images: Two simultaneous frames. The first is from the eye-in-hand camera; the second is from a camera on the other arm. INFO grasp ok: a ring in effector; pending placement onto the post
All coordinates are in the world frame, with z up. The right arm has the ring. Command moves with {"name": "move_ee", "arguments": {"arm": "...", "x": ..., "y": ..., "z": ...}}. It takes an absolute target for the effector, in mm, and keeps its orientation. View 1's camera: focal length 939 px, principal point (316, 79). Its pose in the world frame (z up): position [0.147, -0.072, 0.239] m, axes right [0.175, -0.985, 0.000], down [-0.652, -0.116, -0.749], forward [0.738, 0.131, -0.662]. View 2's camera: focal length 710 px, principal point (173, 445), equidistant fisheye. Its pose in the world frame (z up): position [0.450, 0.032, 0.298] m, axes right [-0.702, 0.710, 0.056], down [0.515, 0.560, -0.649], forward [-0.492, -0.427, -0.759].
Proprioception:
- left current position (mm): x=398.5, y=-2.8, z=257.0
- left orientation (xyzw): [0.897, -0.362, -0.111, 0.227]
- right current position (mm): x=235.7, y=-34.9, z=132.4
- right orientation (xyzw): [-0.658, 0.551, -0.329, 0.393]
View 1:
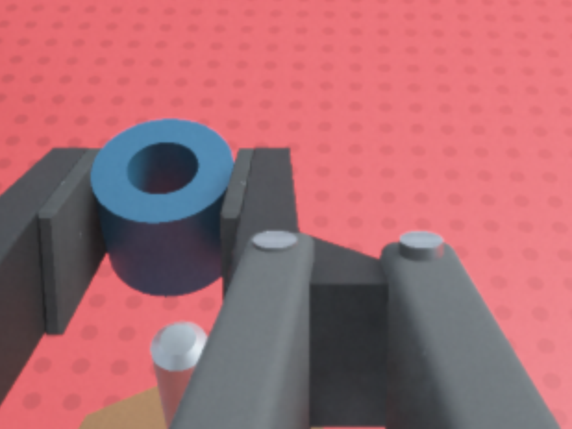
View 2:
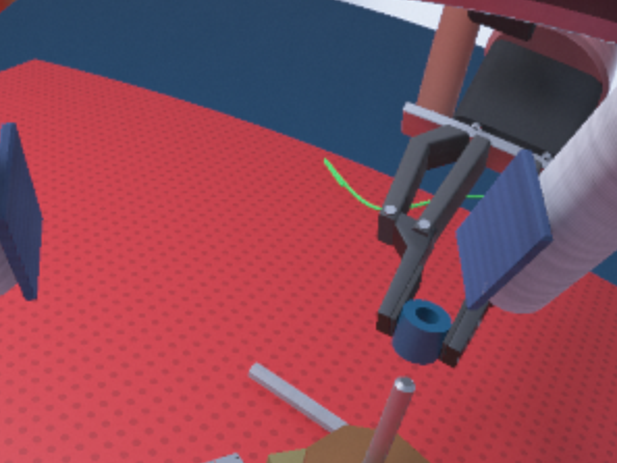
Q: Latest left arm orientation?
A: [0.897, -0.362, -0.111, 0.227]
